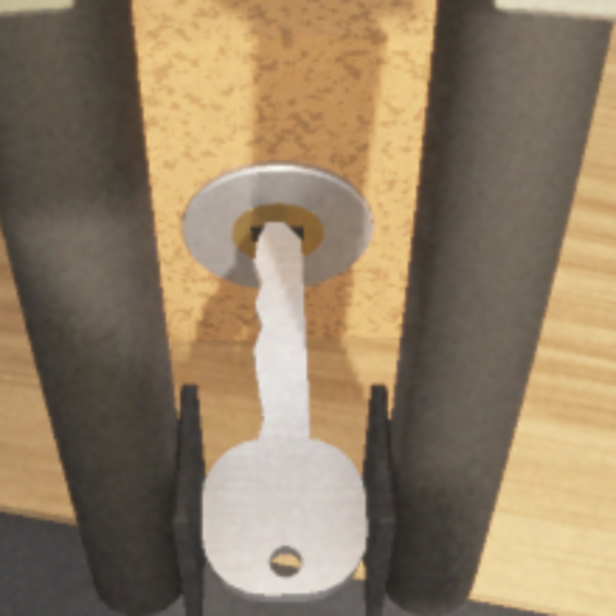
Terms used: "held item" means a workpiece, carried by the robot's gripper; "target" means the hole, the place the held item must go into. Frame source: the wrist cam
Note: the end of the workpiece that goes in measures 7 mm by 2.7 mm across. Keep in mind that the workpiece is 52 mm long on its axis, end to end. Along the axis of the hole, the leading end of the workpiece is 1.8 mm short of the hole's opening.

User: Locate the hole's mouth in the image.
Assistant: x=277, y=233

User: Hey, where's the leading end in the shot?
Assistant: x=274, y=227

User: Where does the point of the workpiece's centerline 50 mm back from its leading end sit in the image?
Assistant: x=286, y=581

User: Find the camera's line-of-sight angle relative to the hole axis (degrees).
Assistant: 50°

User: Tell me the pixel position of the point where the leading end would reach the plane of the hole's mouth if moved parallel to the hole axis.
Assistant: x=274, y=217

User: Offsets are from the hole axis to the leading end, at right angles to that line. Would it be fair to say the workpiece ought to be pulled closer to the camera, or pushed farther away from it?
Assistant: pushed

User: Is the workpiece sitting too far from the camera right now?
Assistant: No

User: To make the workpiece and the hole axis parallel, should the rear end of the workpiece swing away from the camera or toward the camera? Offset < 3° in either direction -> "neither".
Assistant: toward

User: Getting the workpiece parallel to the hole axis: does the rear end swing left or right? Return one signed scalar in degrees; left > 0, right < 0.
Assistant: 1
